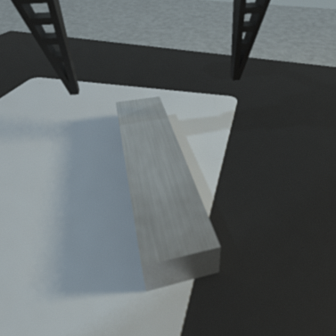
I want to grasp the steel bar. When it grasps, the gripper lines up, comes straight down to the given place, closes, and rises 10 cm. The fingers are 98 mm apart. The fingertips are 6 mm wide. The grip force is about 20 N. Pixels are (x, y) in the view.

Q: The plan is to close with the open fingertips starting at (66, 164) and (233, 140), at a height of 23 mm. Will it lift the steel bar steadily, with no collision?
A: No
